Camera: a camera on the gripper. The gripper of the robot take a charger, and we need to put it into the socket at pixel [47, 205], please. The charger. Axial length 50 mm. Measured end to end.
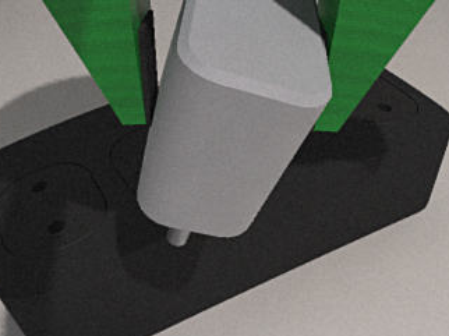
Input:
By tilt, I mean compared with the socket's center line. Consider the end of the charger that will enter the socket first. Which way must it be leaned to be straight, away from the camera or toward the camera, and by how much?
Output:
Toward the camera, 17°

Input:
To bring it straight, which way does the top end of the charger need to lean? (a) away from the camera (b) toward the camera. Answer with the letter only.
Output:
a

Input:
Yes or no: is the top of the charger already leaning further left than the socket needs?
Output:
no

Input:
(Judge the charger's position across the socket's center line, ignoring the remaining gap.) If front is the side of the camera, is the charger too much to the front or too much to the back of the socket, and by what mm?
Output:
Too much to the front, 24.6 mm.

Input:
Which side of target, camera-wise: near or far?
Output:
Near.

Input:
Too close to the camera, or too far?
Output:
Too close.

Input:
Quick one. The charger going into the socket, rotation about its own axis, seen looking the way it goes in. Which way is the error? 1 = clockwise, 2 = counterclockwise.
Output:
1

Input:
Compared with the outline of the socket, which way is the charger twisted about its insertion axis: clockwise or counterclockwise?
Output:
It's twisted clockwise.

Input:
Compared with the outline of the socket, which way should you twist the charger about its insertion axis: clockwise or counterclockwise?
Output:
Twist it counterclockwise.

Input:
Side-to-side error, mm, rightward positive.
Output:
30.6 mm

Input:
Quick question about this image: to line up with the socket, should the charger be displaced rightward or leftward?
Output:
It should be displaced leftward.
